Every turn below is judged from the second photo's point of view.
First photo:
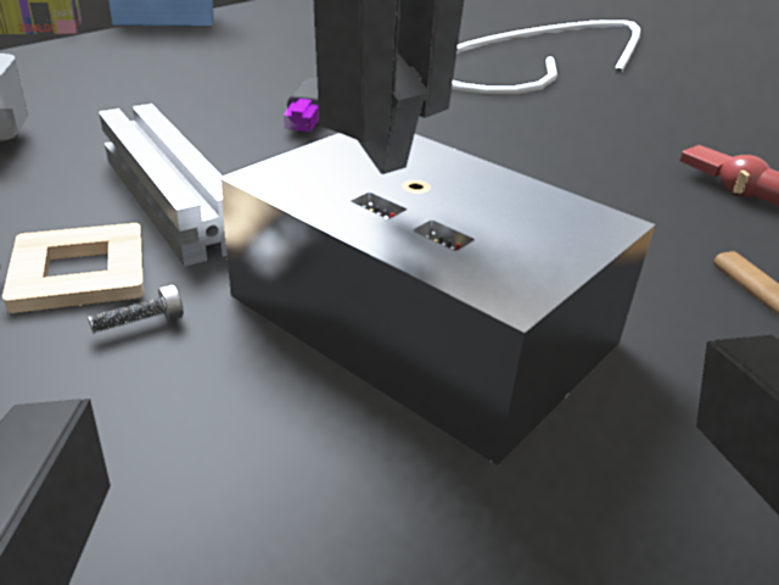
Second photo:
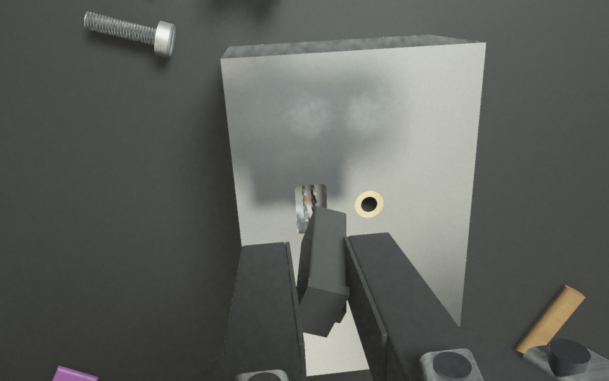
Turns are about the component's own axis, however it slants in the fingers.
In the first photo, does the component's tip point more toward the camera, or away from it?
away
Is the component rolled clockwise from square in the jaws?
yes
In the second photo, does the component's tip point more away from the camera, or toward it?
away
